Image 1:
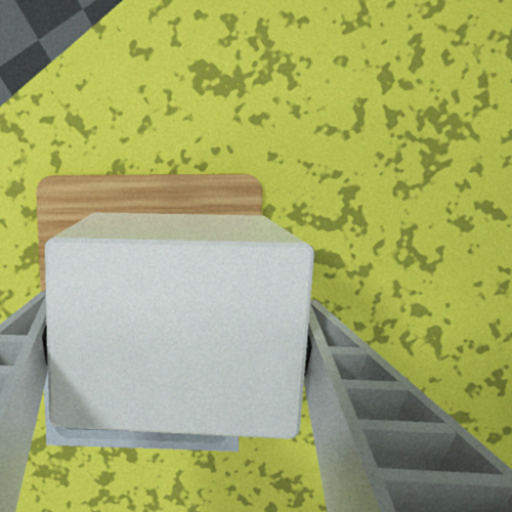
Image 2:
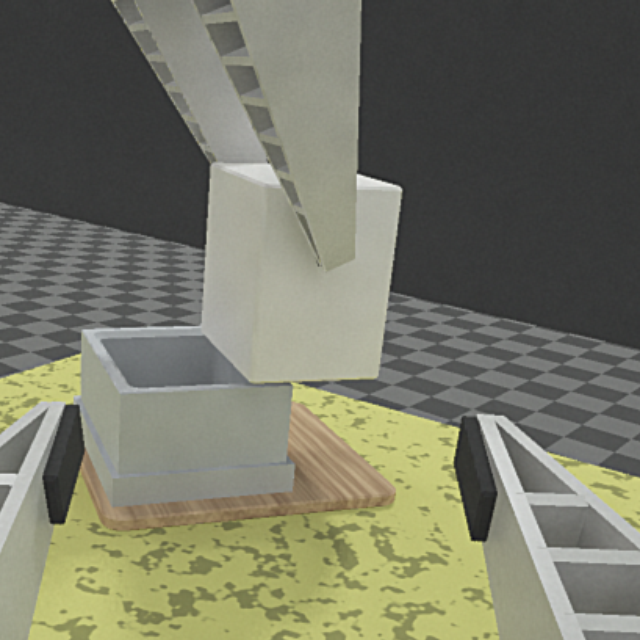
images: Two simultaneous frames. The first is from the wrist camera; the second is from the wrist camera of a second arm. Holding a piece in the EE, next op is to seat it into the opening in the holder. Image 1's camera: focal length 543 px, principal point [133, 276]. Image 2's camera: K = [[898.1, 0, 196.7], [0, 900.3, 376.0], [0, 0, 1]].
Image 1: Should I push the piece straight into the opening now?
Not yet. Move the piece 7.0 mm left and 31.0 mm farther from the camera. Then guide it straight in.
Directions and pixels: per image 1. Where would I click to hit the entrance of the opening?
[140, 374]
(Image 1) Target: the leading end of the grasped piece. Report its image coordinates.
[176, 281]
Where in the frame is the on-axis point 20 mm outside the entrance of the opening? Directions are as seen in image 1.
[135, 403]
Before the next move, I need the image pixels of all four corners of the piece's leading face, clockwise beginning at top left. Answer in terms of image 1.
[92, 215], [265, 218], [257, 346], [92, 340]
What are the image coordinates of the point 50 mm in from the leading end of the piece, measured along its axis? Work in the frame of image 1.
[174, 335]
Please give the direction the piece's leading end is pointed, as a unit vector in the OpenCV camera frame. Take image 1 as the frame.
[0.08, -0.21, 0.97]
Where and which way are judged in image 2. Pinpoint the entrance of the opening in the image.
[179, 354]
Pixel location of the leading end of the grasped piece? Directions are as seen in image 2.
[284, 354]
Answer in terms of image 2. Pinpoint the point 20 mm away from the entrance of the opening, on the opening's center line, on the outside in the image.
[182, 290]
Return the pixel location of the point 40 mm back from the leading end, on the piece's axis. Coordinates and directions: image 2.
[296, 222]
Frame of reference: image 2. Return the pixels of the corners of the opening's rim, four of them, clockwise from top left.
[98, 332], [216, 329], [271, 379], [134, 386]
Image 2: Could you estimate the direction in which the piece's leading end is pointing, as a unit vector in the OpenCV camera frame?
[-0.06, 0.94, 0.32]
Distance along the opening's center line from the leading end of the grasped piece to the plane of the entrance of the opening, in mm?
2.4 mm
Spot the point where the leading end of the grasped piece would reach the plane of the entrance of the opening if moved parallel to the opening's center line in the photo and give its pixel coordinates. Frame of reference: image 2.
[283, 361]
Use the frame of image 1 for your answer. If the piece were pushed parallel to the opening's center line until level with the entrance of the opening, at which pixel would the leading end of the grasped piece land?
[176, 280]
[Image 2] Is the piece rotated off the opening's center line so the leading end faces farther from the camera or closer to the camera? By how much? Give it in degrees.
0 degrees
